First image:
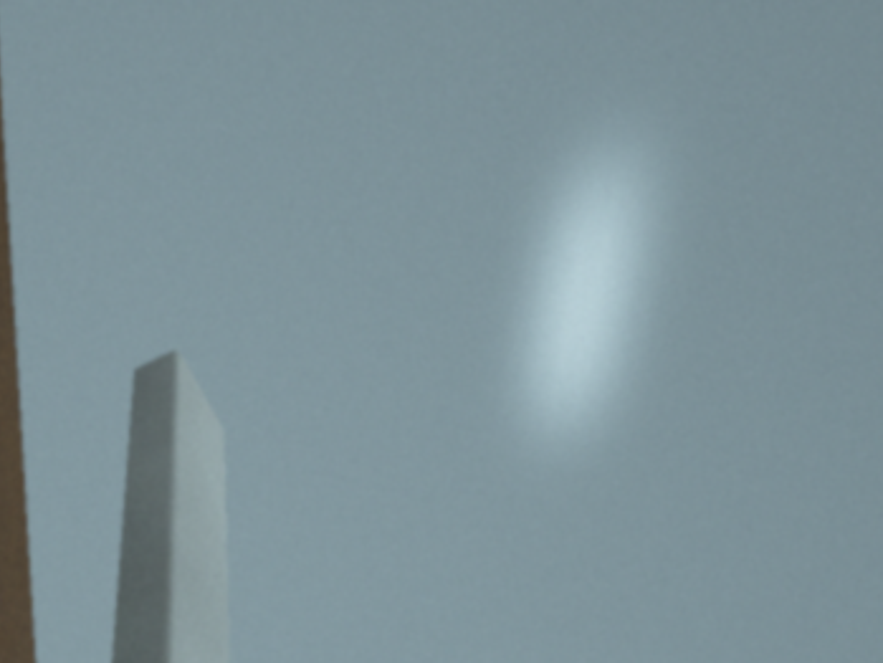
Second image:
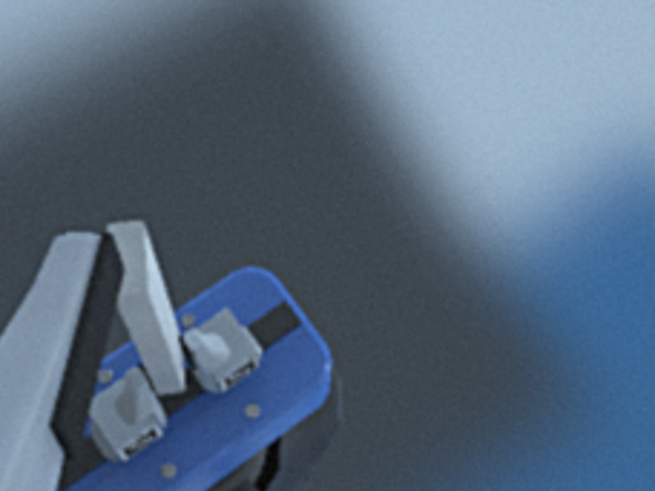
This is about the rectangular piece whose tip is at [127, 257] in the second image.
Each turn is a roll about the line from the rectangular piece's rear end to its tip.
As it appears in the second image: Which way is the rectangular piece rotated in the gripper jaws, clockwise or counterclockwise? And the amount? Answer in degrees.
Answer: 29° clockwise
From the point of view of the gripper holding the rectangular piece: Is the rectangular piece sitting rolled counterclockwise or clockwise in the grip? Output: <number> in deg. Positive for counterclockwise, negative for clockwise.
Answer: 29
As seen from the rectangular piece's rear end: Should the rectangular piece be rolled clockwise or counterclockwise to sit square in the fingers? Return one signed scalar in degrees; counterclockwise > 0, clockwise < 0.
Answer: -29
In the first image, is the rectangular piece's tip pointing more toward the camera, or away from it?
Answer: away
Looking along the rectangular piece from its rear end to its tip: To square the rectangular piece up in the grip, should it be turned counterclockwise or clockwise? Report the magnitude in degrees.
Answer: 29° clockwise
